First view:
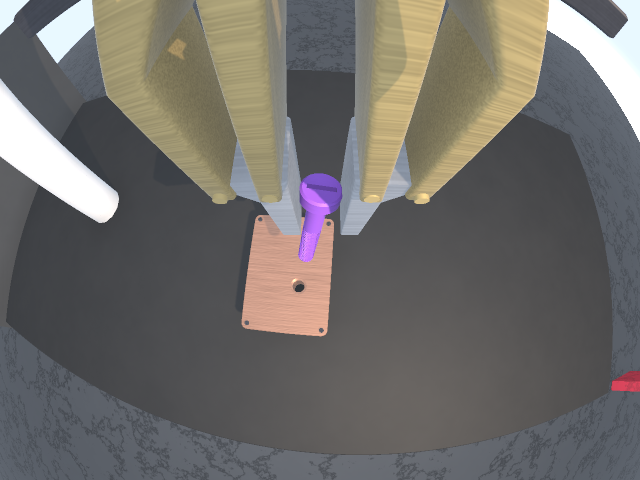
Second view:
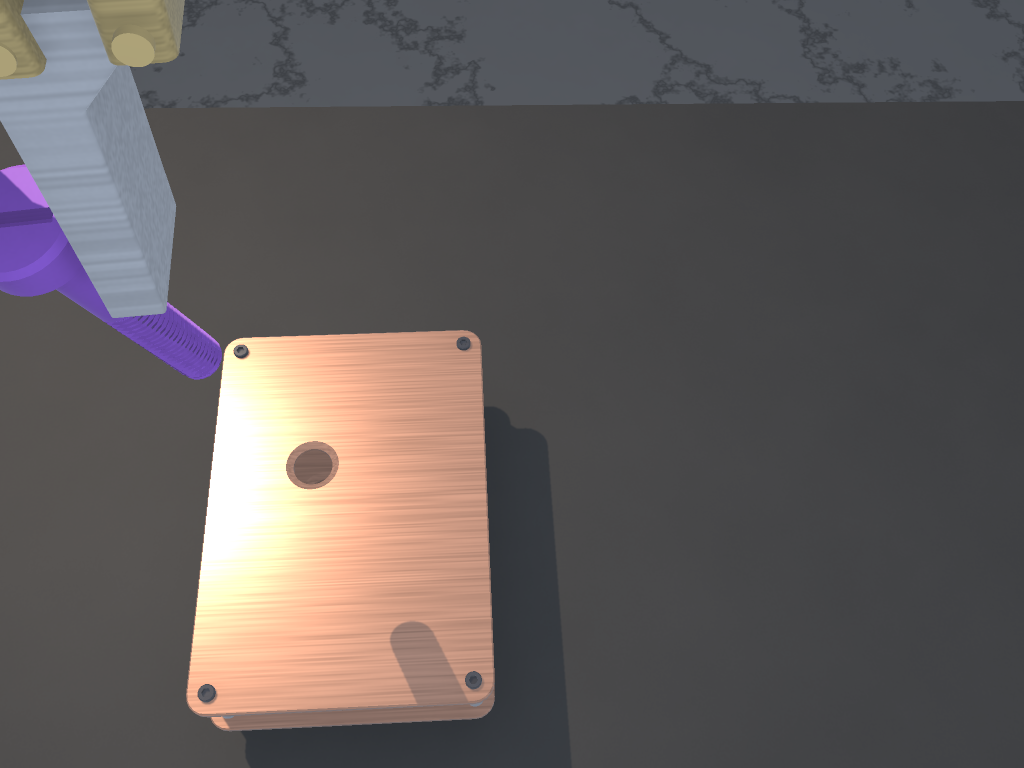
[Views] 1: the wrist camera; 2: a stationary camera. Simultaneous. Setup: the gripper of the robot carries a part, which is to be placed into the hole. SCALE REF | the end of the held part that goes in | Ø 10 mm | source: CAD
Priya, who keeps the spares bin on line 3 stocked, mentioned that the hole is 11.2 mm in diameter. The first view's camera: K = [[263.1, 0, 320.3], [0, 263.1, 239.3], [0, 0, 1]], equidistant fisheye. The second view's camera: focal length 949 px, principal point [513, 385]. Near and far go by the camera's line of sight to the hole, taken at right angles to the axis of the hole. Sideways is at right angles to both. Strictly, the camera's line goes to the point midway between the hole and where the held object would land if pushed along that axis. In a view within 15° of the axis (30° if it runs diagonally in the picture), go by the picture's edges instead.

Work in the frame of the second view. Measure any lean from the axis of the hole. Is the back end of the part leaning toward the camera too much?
Yes
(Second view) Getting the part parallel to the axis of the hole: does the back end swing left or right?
Right
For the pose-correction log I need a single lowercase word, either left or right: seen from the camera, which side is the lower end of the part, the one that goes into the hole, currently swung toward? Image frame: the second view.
right
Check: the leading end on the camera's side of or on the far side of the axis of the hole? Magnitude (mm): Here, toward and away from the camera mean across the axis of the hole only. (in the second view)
4 mm to the camera's side
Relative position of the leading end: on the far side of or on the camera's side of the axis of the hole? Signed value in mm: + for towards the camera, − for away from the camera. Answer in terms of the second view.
4
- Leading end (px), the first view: [305, 255]
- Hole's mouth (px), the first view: [298, 286]
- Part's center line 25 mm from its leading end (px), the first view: [310, 235]
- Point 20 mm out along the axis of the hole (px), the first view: [296, 282]
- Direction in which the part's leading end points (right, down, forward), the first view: [-0.15, 0.49, 0.86]
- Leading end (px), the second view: [200, 358]
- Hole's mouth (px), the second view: [312, 464]
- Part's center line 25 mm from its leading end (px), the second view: [144, 316]
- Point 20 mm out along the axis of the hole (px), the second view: [299, 435]
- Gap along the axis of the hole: 78 mm
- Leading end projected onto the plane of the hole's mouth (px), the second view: [275, 496]
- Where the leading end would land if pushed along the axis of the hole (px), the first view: [310, 277]
